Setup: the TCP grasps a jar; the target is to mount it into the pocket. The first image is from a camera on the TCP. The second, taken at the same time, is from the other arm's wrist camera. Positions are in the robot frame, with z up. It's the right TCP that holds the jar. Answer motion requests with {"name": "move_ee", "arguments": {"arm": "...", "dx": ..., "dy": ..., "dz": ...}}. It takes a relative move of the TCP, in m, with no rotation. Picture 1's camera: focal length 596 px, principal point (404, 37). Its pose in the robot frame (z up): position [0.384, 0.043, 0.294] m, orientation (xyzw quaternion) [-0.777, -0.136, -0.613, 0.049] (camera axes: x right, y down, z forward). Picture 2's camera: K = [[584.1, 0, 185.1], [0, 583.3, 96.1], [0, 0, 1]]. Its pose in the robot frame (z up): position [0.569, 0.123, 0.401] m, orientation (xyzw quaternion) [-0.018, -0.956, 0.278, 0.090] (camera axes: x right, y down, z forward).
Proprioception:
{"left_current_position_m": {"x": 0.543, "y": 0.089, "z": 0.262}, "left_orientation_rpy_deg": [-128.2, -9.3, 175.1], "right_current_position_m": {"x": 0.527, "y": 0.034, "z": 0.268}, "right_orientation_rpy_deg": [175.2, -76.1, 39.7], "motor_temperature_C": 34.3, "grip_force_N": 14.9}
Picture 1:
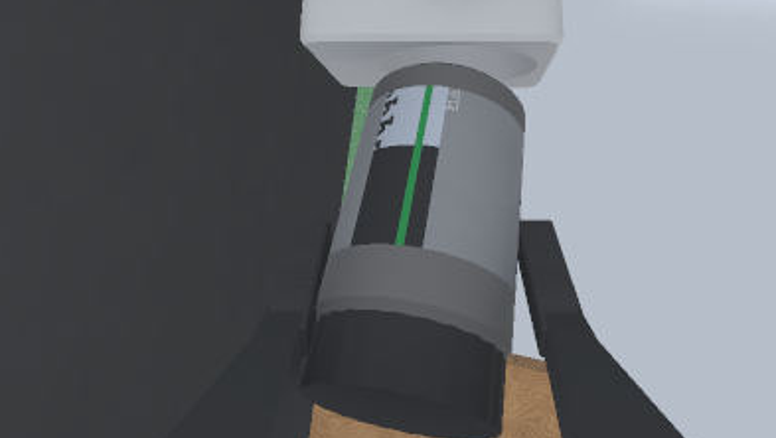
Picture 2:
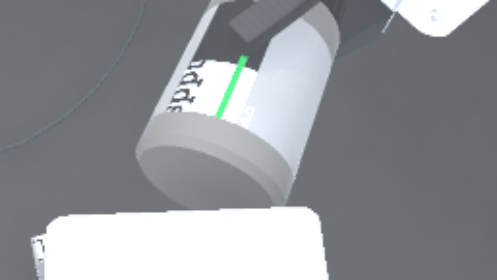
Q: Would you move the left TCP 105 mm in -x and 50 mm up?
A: {"name": "move_ee", "arguments": {"arm": "left", "dx": -0.105, "dy": 0.000, "dz": 0.050}}
